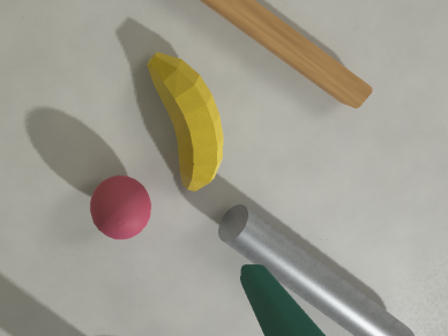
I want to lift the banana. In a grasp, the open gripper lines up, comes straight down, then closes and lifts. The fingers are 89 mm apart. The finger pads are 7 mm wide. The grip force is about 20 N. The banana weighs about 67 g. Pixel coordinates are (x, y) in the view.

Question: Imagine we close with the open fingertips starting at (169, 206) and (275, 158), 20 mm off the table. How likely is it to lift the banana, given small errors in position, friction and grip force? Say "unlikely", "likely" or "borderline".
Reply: unlikely
